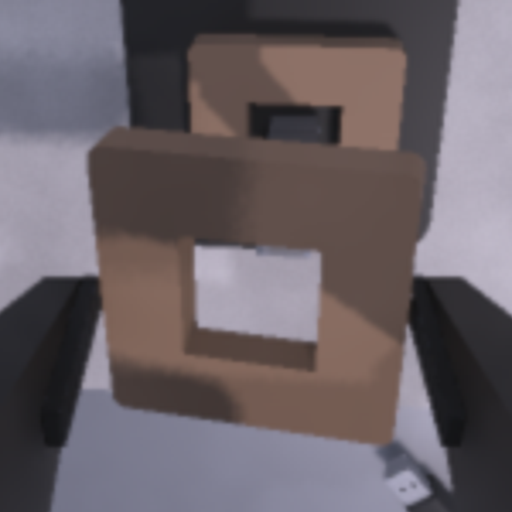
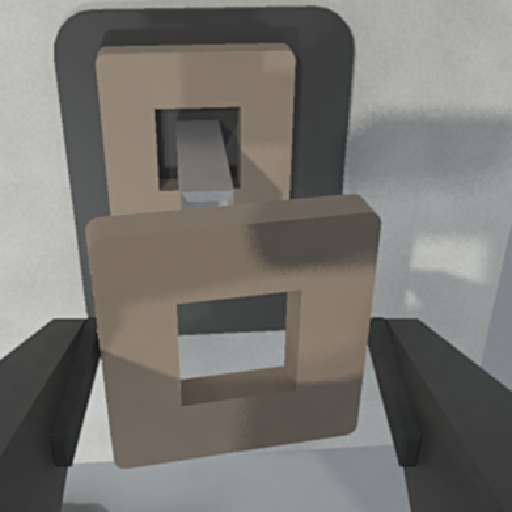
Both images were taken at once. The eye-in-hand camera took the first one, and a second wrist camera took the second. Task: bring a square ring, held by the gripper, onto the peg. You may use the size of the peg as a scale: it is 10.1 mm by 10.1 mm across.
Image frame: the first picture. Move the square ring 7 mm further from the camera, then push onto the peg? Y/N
No. Tilt the square ring's back end 8 deg to the right, pivoting on its leading end. Then make that move, and guide it straight on.
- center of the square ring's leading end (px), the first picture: (259, 279)
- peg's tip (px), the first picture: (283, 235)
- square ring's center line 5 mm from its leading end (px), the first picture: (252, 297)
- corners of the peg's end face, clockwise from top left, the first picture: (262, 216), (304, 218), (303, 254), (262, 253)
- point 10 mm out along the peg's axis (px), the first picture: (279, 264)
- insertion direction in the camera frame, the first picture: [0.09, -0.55, 0.83]
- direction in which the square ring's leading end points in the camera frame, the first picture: [0.22, -0.53, 0.82]
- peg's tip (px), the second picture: (208, 219)
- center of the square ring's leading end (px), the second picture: (229, 325)
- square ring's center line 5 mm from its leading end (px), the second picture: (236, 341)
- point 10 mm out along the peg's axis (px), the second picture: (211, 242)
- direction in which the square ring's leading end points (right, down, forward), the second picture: [-0.22, -0.55, 0.80]
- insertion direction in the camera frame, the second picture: [-0.09, -0.56, 0.82]
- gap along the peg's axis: 27 mm
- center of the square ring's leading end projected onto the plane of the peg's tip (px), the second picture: (218, 252)
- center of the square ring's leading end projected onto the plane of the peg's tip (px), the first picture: (272, 198)

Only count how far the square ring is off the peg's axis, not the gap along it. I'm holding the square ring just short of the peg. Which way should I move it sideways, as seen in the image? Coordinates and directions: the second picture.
Left.

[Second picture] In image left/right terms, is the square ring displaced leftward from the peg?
No
